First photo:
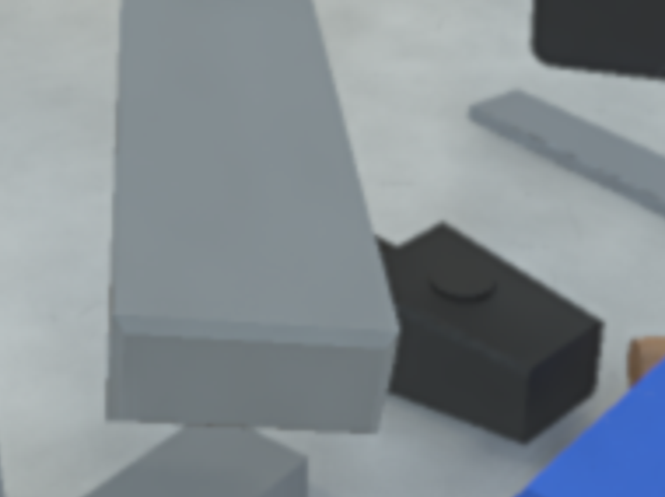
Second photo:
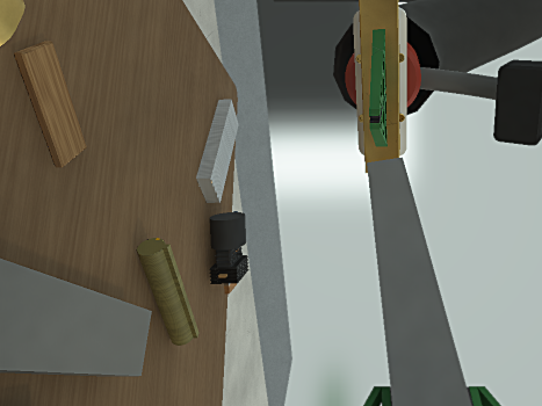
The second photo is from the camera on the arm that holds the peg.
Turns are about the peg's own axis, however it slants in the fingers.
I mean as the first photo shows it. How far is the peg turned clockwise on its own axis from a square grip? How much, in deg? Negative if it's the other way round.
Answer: 9
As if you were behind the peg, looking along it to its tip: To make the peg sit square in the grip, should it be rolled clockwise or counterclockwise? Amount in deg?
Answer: 9 deg clockwise
